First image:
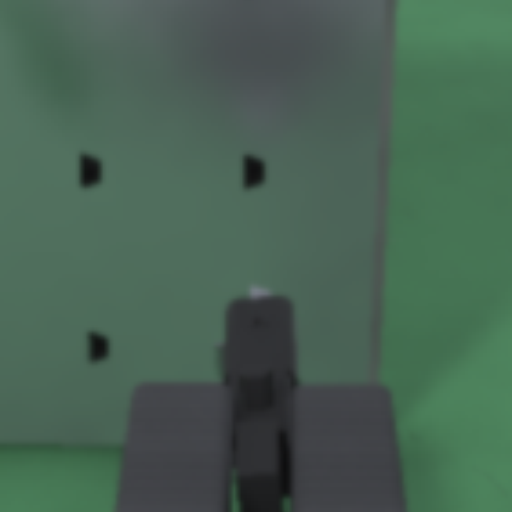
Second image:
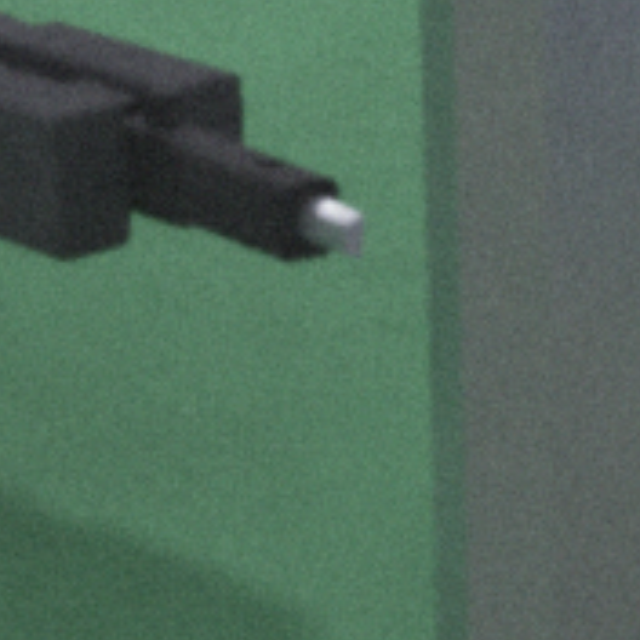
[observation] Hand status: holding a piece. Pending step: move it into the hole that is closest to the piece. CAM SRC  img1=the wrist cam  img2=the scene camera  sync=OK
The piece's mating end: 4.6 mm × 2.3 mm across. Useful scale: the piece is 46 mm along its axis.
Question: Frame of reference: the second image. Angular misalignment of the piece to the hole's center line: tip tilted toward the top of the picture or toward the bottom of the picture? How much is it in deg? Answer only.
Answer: 2 deg down
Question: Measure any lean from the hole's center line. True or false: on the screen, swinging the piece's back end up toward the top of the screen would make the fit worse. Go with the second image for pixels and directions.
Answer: True
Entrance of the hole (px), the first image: [253, 172]
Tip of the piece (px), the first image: [261, 303]
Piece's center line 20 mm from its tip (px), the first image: [261, 384]
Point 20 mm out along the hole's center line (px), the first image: [252, 237]
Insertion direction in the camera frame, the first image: [0.01, -0.44, 0.90]
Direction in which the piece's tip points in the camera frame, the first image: [0.01, -0.40, 0.92]
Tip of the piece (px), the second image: [354, 238]
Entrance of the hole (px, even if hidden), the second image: [557, 251]
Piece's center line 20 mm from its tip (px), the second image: [225, 187]
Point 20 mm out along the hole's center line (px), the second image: [415, 206]
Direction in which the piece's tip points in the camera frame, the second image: [0.71, 0.24, -0.66]
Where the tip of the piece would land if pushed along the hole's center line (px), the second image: [549, 302]
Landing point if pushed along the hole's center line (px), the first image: [262, 205]
